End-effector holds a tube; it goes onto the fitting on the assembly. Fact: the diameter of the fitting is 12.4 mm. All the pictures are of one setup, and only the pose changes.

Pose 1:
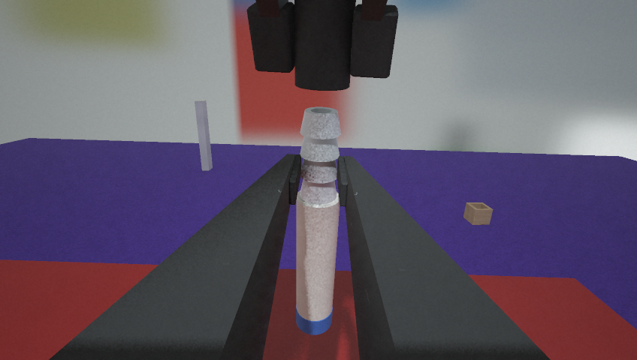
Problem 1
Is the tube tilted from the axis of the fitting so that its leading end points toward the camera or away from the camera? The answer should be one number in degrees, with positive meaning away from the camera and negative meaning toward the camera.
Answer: 0

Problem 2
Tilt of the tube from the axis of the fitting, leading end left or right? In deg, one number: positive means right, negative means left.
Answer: 0

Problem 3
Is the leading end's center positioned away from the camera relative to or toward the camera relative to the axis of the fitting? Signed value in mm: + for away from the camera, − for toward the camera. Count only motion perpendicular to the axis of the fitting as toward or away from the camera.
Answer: 0.0
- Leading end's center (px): (322, 86)
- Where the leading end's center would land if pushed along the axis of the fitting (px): (321, 110)
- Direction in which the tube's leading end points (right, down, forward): [-0.04, 0.89, 0.45]

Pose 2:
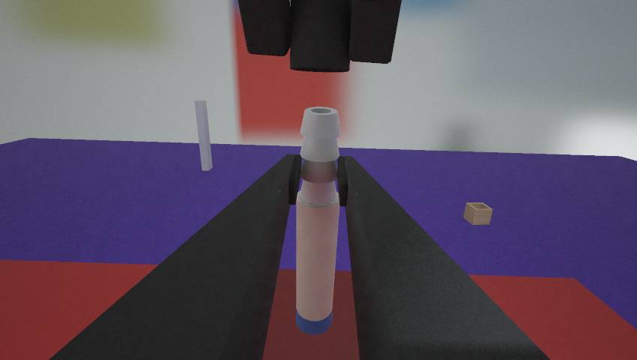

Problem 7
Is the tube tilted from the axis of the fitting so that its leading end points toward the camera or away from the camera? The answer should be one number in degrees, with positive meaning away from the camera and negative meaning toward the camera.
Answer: -10

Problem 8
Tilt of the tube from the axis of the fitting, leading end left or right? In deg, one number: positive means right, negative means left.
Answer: 0

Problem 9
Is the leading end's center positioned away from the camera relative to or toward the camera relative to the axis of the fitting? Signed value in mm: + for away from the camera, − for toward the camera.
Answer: -4.9
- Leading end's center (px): (319, 70)
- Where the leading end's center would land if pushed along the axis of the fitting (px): (318, 114)
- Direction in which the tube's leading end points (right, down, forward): [-0.03, 0.96, 0.29]

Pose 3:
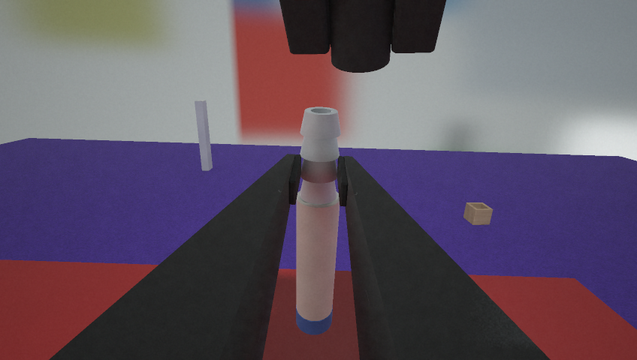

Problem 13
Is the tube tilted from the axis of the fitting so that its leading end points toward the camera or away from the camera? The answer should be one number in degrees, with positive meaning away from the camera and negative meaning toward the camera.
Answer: 17

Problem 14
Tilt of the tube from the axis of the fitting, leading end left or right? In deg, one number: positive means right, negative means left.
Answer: 5

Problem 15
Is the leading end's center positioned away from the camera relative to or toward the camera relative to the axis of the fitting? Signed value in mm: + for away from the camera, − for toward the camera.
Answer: -0.8
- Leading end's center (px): (360, 61)
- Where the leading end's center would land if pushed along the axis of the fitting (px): (355, 113)
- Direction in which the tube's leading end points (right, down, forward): [0.06, 0.73, 0.68]

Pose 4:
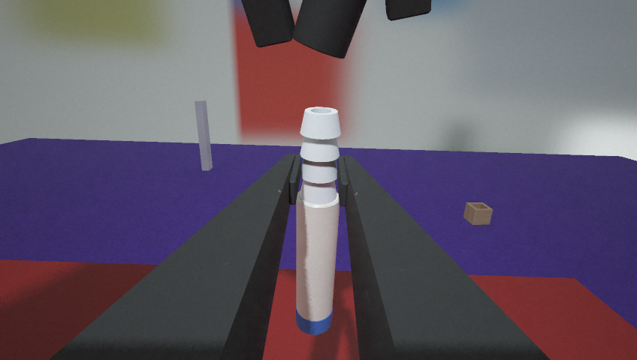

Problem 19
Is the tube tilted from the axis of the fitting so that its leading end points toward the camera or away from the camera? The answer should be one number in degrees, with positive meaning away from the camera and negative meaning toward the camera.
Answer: 4

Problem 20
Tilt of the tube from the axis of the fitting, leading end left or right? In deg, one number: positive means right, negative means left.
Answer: -18

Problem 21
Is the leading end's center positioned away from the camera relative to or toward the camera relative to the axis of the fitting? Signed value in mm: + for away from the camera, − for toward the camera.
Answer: 2.7
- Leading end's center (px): (318, 47)
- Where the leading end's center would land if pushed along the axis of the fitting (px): (316, 108)
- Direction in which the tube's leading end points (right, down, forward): [-0.35, 0.81, 0.47]

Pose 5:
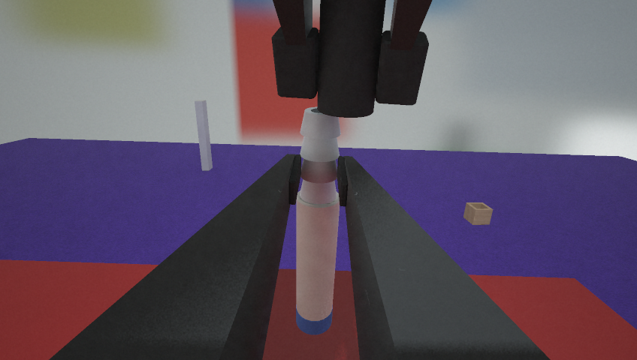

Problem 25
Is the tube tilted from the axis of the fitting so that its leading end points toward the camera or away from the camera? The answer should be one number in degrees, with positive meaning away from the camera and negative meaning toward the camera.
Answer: 0

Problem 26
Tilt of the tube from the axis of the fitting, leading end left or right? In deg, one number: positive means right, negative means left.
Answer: 0

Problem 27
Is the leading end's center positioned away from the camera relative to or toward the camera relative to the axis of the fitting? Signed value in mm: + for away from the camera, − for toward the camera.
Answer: -4.7
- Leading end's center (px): (345, 110)
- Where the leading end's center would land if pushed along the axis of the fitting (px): (344, 115)
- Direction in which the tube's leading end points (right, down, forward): [-0.04, 0.89, 0.45]

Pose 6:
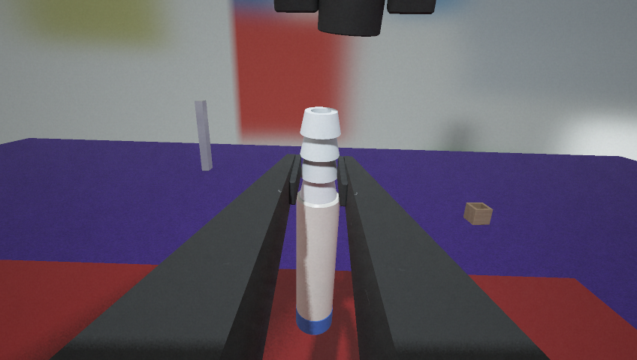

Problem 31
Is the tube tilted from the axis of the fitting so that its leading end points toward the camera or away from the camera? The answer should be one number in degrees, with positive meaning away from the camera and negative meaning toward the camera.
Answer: 5

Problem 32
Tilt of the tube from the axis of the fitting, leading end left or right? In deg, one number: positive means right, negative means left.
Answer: -2

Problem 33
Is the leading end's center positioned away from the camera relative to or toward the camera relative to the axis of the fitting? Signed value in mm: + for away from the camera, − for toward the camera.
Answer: -4.4
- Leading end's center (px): (348, 32)
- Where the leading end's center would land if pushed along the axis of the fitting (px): (342, 115)
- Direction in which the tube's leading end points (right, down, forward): [-0.07, 0.84, 0.53]

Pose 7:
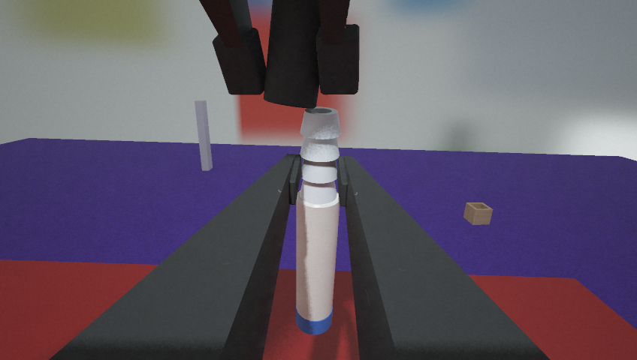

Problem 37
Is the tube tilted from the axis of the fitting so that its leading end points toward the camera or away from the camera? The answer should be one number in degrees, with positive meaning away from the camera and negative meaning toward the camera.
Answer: -7

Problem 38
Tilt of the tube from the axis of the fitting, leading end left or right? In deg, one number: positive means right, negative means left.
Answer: -7

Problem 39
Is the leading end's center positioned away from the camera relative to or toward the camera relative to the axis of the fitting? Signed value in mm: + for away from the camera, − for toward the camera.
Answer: 1.7
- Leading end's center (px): (290, 103)
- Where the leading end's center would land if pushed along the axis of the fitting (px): (290, 108)
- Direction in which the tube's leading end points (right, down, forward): [-0.16, 0.93, 0.33]

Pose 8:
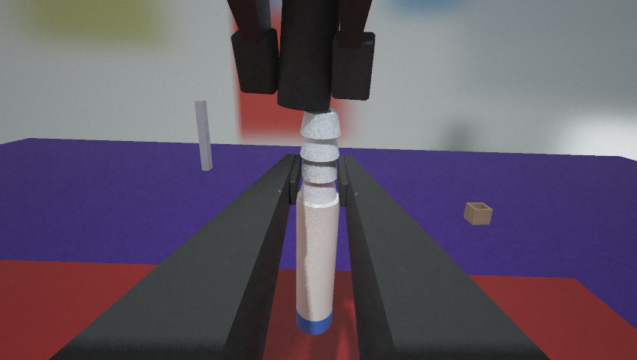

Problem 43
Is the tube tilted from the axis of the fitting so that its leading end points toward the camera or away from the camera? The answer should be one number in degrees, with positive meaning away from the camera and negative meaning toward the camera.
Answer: -3

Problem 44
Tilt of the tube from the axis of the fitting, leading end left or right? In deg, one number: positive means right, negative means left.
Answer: -4

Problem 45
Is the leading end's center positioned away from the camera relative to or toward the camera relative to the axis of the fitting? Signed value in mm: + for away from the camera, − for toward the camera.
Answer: 1.3
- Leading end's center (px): (303, 106)
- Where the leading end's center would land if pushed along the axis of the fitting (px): (303, 109)
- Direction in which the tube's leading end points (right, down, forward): [-0.11, 0.91, 0.39]
